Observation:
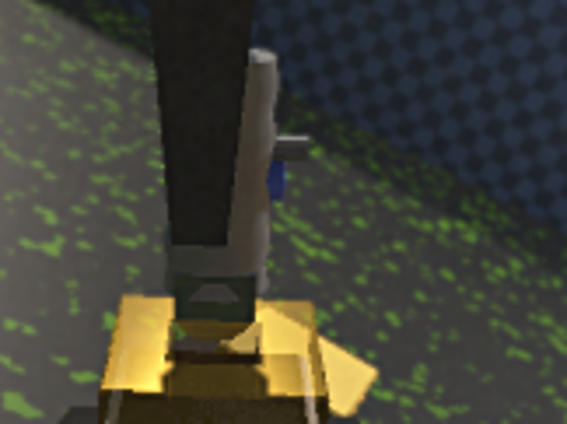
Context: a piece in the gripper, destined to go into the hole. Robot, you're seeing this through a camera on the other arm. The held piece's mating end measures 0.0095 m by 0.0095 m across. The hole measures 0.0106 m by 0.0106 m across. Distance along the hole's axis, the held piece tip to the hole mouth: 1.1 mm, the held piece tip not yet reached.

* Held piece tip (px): (213, 332)
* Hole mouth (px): (215, 341)
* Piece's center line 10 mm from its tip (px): (215, 255)
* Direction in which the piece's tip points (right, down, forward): [-0.01, 0.89, 0.46]
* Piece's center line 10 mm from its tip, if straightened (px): (216, 255)
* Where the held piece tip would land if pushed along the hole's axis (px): (213, 340)
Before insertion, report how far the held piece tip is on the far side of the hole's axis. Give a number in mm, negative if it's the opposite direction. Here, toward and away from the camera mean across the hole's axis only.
0
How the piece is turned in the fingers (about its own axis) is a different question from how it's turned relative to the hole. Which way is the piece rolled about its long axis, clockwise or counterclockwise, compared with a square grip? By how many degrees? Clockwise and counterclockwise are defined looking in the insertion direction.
0°
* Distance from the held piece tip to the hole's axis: 0 mm
